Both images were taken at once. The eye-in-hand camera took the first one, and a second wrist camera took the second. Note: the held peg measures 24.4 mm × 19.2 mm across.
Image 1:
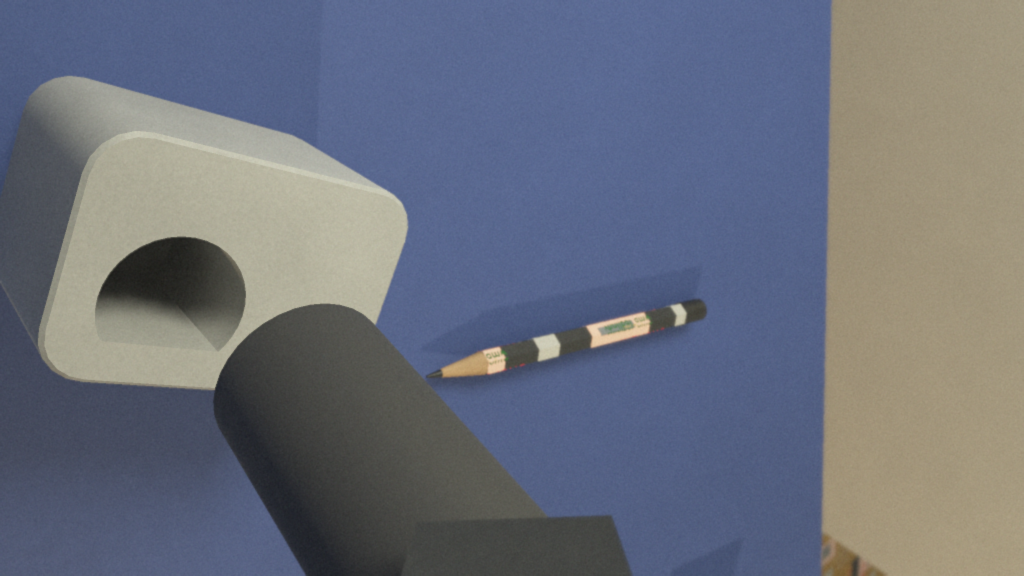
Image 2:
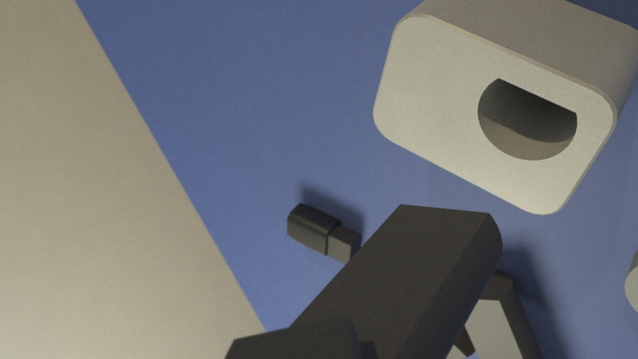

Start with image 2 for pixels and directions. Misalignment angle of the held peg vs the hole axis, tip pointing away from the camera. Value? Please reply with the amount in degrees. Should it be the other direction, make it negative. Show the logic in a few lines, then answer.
If it were straight, the held peg would be seen about 46° from end-on
It's seen about 39° from end-on
Its tail end leans 46 - 39 = 7° towards the camera, so its tip points away from the camera
Answer: 7
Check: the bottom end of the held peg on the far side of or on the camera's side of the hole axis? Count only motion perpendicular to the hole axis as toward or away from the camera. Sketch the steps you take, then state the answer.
Image 2: tip at (446, 236), hole at (525, 118)
Image 1: tip at (303, 382), hole at (173, 307)
Let g be the gap along the axis, d the offset away from image 2's camera, and s the offset to the right in image 2
s ≈ 0.2 mm
In image 2 it looks 29.7 mm out along the axis: 0.54 g + 0.84 d = 29.7
In image 1 it looks 18.3 mm out along the axis: 0.5 g - 0.46 d - 0.73 s = 18.3
Solving: g = 43.6 mm, d = 7.3 mm
Answer: Far side
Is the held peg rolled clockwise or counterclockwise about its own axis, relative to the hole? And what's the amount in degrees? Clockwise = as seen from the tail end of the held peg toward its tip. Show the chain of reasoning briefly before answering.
Across its tip, its midline runs from (396, 229) to (502, 243)
Matched to the hole, that would run from (398, 208) to (497, 265)
So it's rolled about 28° counterclockwise
Answer: 28 deg counterclockwise
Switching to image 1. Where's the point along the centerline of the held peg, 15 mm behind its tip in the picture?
(352, 449)
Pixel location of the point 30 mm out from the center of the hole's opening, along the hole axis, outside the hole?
(243, 386)
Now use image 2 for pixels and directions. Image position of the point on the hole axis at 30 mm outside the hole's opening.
(483, 180)
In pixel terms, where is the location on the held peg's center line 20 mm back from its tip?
(407, 289)
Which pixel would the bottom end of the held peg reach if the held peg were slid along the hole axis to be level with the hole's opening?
(512, 139)
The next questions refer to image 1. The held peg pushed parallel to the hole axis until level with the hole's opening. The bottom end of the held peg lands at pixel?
(189, 266)
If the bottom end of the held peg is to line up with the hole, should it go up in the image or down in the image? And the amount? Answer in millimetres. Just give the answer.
6.5 mm down
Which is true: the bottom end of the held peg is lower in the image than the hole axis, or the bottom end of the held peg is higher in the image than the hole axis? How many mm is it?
6.5 mm higher
